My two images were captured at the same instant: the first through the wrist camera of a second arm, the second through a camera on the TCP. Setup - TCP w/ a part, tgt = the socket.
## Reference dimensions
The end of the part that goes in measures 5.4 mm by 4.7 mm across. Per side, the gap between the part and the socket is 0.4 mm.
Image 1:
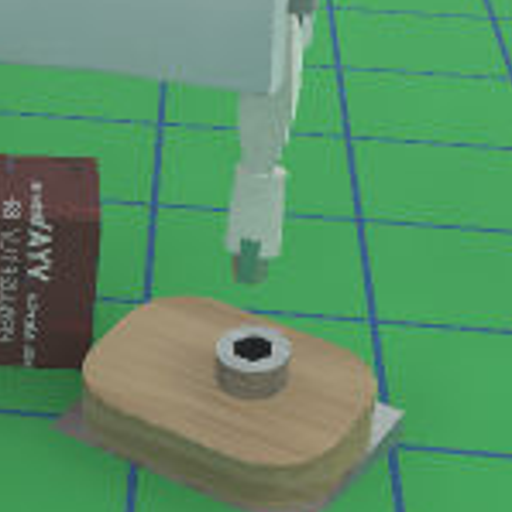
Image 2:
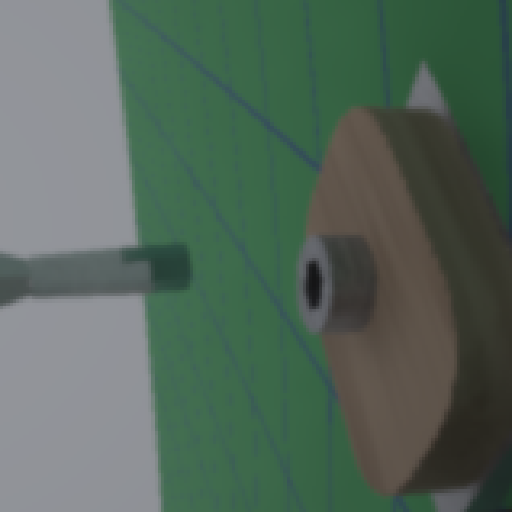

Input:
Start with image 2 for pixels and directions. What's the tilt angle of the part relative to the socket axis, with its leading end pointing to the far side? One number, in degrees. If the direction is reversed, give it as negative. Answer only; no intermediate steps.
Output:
-5
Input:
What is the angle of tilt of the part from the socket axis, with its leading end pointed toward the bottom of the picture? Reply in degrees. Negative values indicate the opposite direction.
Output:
-3
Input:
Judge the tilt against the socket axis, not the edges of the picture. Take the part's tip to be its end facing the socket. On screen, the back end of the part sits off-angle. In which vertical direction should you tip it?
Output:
Up
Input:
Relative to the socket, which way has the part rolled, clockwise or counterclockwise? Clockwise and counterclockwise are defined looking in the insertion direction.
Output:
Counterclockwise
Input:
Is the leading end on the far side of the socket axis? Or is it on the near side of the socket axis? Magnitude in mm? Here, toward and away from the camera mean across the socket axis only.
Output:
Near side, 2.0 mm
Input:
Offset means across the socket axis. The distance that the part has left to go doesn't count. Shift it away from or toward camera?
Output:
Away
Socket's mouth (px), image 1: (253, 348)
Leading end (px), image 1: (248, 276)
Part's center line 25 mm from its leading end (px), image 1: (265, 126)
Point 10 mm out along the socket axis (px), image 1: (255, 298)
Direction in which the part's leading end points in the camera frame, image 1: [0.02, 0.76, 0.65]
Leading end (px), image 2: (187, 266)
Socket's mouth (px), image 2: (313, 284)
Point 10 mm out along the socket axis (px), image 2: (234, 285)
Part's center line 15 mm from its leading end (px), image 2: (58, 275)
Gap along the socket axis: 16.3 mm
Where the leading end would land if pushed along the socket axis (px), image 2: (319, 264)
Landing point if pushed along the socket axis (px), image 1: (245, 359)
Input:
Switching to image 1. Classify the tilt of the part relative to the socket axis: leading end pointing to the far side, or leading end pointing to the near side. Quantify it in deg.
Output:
Near side, 5°
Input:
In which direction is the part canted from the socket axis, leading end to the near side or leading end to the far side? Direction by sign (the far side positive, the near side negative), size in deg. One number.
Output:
-5
